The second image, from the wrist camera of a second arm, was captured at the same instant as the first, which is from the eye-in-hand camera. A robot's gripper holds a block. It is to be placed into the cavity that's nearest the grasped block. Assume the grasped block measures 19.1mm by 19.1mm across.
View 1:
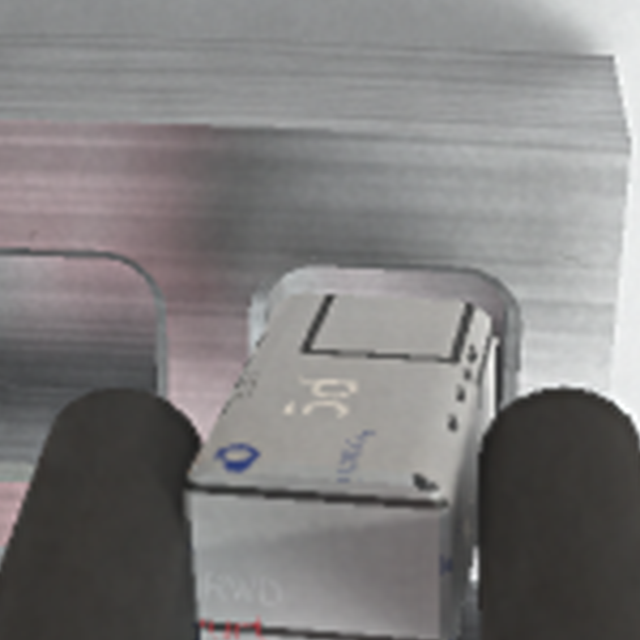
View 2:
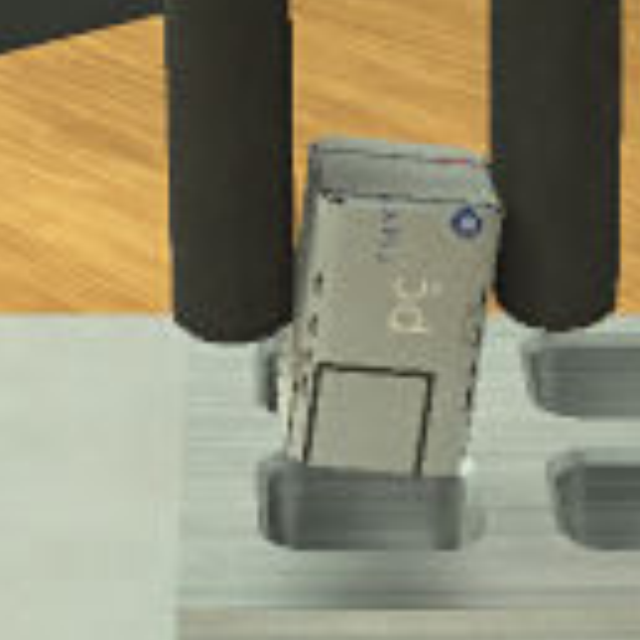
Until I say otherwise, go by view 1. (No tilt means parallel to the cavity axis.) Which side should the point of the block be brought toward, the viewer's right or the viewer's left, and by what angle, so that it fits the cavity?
The viewer's left, 6.3°
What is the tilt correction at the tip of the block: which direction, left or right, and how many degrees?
Left, 6.3°
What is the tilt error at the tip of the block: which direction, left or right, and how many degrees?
Right, 6.3°
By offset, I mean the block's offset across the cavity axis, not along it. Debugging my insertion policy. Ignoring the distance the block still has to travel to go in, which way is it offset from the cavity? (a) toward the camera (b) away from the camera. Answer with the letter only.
a
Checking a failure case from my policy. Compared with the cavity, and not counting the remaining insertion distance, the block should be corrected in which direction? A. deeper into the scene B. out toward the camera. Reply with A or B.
A
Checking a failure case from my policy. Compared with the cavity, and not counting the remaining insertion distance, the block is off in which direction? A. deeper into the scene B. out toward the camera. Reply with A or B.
B
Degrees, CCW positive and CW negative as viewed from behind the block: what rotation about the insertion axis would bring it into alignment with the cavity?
-2.3°
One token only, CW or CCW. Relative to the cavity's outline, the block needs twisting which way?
CW
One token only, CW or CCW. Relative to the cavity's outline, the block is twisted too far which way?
CCW
